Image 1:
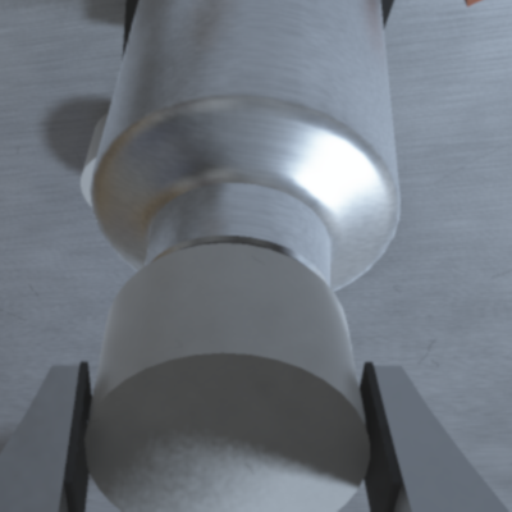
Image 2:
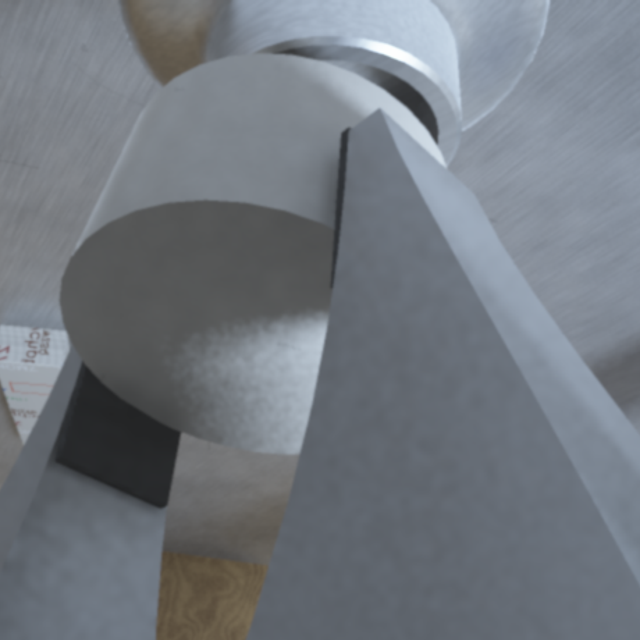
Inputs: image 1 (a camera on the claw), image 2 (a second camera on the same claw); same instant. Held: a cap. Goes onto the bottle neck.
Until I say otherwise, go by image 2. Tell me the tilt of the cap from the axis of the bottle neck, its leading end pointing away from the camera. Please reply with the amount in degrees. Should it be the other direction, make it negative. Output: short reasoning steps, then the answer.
Leading end at [290, 198]
10 mm back along its center line: [271, 268]
If it were straight, that would be at [286, 283]
The difference has a component of 12.1 px nearer to the camera
At about 5.62 px/mm, that's 12.1 / 5.62 = 2.2 mm
Its tail end leans asin(2.2 / 10) = 13° that way, so its leading end points further from the camera
So: 13

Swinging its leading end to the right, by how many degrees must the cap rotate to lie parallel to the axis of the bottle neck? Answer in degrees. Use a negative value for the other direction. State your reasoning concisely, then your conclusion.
Leading end at [290, 198]
10 mm back along its center line: [271, 268]
If it were straight, that would be at [286, 283]
The difference has a component of 14.5 px to the left
At about 10.73 px/mm, that's 14.5 / 10.73 = 1.4 mm
Its tail end leans asin(1.4 / 10) = 8° that way, so its leading end points to the right
So: -8

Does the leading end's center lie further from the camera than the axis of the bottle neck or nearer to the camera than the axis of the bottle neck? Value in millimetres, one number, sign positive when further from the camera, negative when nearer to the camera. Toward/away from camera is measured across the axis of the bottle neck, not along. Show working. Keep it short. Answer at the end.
Image 2: leading end at [290, 198], bottle neck at [332, 139]
Image 1: leading end at [225, 339], bottle neck at [234, 300]
Let g be the gap along the axis, d the offset away from image 2's camera, and s the offset to the right in image 2
s ≈ -4.3 mm
In image 2 it looks 5.9 mm out along the axis: 0.76 g + 0.65 d + 0.02 s = 5.9
In image 1 it looks -0.7 mm across the axis (right is positive): -0.73 d + 0.69 s = -0.7
Solving: g = 10.5 mm, d = -3.1 mm
So: -3.1
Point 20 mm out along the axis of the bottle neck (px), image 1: [223, 423]
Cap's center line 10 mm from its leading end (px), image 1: [225, 394]
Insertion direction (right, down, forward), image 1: [0.11, -0.73, 0.67]
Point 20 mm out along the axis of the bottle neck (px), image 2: [330, 297]
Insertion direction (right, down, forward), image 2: [-0.01, -0.88, 0.47]
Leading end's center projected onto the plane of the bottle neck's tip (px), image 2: [293, 118]
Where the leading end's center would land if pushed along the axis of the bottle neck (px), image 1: [231, 278]

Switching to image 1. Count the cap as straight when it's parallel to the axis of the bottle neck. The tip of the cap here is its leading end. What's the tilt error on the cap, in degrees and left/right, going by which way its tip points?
4° left

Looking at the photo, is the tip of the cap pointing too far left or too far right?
It's pointing too far left.
